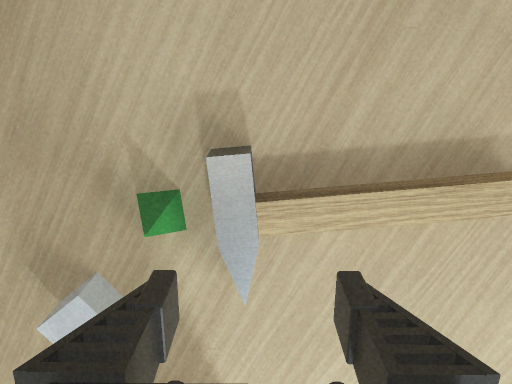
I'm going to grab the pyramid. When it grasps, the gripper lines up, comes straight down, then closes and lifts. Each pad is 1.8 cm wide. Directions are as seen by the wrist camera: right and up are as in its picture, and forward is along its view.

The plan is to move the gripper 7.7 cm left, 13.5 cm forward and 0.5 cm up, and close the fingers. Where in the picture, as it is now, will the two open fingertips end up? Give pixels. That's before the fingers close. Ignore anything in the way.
[107, 236] and [185, 236]

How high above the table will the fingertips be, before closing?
2.8 cm

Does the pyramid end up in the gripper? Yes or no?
Yes
